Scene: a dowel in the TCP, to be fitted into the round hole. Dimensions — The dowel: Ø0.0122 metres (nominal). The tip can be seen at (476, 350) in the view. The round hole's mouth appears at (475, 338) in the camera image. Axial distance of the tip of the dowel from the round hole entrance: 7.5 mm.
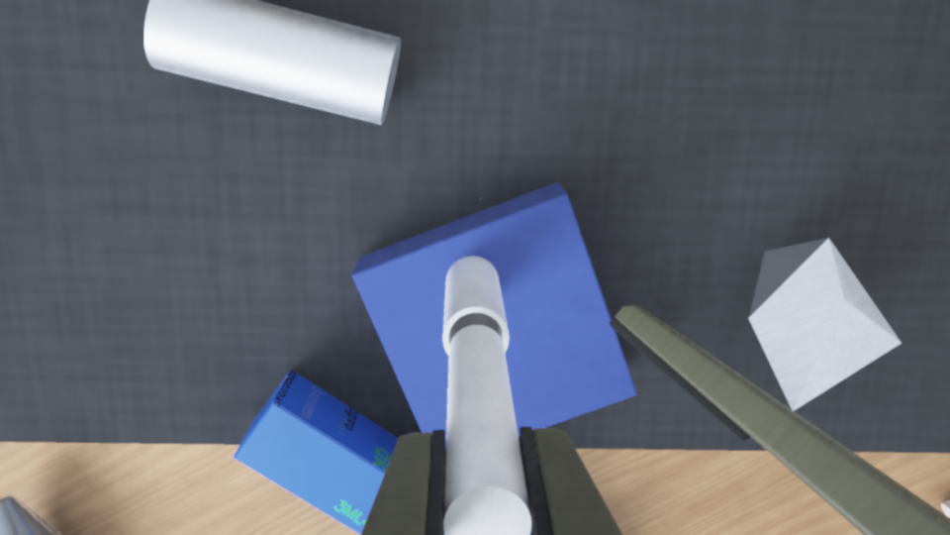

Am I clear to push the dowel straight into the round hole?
Yes. It's lined up and straight, so slide it straight in.
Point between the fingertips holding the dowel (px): (482, 443)
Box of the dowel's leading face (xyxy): [449, 324, 504, 376]
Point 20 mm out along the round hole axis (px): (478, 373)
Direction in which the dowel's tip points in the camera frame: [-0.03, -0.27, 0.96]
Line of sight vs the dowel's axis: 22.0°
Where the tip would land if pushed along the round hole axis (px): (475, 338)
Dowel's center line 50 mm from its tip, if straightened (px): (484, 469)
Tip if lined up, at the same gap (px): (476, 350)
